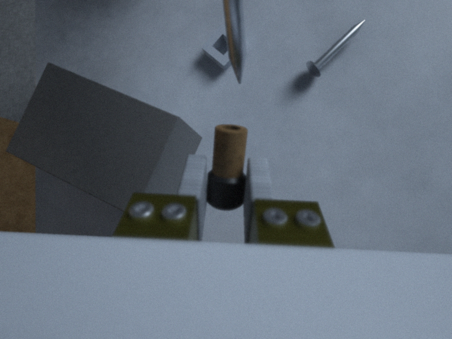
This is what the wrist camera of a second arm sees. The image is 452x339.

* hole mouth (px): [231, 127]
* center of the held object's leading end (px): [239, 83]
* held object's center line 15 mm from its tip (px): [235, 35]
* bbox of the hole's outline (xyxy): [222, 125, 240, 129]
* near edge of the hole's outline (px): [231, 129]
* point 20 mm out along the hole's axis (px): [236, 67]
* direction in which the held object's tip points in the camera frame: [0.12, 0.80, 0.58]
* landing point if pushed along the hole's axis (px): [235, 126]
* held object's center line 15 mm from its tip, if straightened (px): [244, 35]

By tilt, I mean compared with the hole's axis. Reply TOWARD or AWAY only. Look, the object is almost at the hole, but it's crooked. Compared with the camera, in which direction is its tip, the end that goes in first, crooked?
AWAY

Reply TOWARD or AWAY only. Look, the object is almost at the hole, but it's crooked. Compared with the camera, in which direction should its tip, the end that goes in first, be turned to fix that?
TOWARD

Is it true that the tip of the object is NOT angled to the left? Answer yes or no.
yes

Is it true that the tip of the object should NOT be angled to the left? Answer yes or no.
no
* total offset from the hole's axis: 2.6 mm
